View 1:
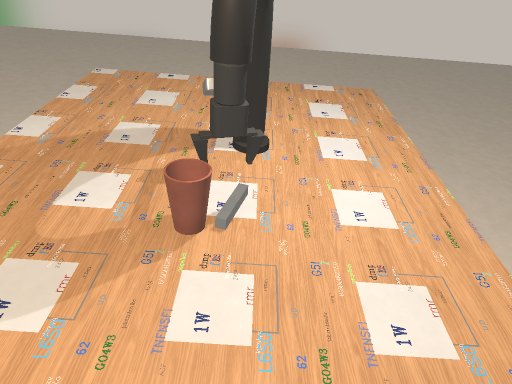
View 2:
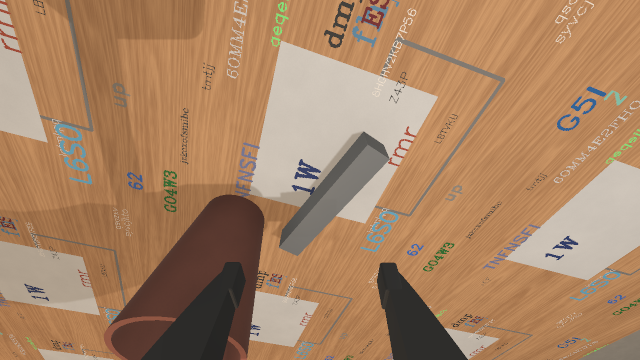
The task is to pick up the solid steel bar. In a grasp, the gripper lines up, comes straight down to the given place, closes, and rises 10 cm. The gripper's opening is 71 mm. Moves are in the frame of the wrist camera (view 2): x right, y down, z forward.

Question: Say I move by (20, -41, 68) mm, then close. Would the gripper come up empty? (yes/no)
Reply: no

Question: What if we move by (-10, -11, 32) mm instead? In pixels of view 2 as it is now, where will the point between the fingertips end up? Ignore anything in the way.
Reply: (297, 238)

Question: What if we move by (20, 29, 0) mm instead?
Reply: (348, 327)

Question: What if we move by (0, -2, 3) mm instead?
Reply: (311, 266)

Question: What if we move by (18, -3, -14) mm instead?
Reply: (347, 275)

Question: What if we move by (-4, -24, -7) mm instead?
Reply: (303, 229)

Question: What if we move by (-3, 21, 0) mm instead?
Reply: (305, 312)

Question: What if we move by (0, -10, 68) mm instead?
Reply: (313, 228)

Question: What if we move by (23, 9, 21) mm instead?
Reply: (349, 274)
